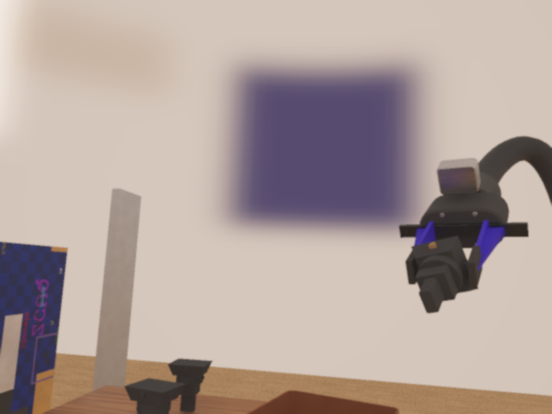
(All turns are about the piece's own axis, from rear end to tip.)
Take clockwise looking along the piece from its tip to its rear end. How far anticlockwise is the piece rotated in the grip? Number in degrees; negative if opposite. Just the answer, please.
14
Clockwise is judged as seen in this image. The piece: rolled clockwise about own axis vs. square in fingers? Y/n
No
